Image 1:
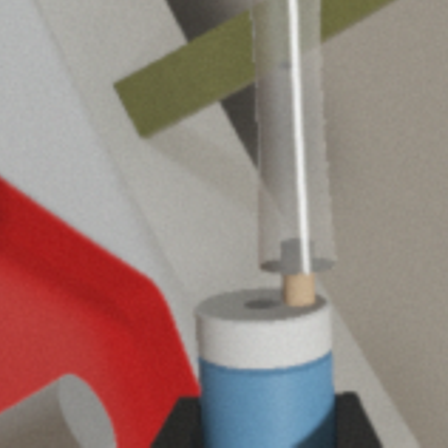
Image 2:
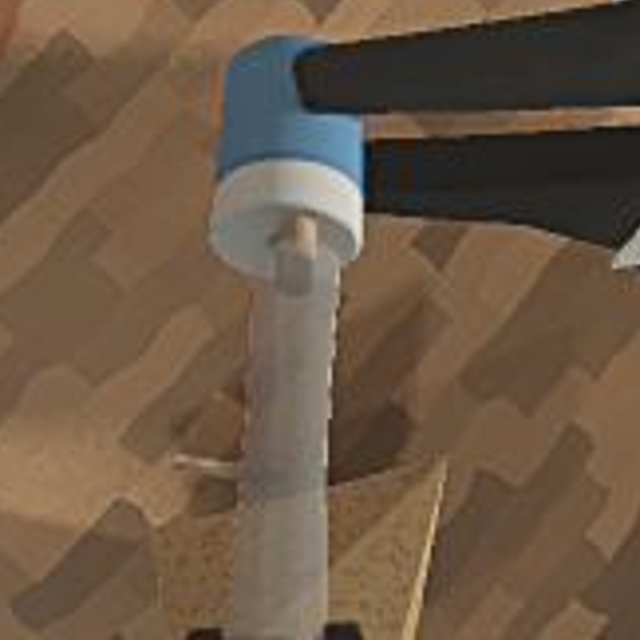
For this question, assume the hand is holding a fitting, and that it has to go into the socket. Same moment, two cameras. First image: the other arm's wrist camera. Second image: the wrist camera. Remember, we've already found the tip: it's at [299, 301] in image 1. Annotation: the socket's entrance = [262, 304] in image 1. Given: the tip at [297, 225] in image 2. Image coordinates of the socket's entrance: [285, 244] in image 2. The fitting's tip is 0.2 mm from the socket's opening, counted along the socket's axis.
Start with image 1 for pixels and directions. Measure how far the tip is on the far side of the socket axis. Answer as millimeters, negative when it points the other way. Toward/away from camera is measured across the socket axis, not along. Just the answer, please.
-0.3

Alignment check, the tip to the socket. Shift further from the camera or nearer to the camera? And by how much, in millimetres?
further, 0.3 mm
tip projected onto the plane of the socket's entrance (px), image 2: [297, 224]
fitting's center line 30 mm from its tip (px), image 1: [287, 56]
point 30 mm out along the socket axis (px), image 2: [271, 504]

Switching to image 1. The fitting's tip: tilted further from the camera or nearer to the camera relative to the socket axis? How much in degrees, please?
0 degrees
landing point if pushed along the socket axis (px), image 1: [299, 303]
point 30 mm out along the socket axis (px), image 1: [249, 59]

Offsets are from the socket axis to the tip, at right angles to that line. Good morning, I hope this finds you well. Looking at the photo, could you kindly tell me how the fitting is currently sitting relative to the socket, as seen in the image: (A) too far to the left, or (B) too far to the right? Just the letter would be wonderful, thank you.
B

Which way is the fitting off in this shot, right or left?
It's off to the right.
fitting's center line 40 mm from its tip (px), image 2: [276, 590]
